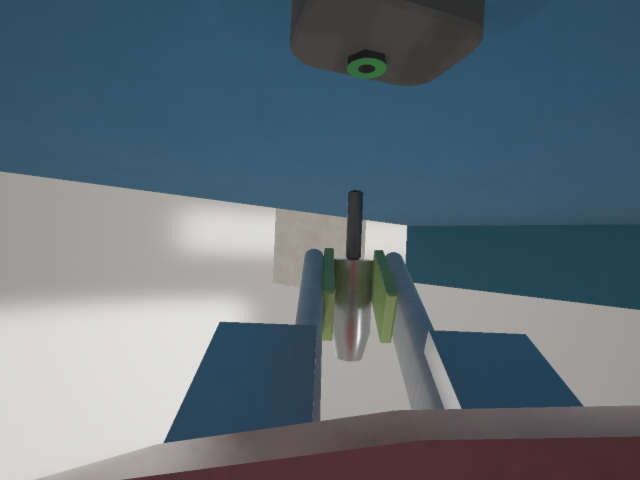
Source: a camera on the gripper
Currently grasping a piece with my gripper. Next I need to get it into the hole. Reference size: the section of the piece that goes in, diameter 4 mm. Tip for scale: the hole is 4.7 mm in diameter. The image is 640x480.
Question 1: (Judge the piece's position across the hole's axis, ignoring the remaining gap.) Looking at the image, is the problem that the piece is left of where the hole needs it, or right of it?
It's left of it.

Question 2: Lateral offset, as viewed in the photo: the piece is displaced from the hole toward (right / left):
Left

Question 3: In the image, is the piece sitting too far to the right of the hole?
No

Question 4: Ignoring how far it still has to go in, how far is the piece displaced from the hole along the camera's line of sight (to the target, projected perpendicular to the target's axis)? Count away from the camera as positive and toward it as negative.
-2 mm

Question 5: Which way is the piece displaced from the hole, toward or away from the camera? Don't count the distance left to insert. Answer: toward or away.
toward
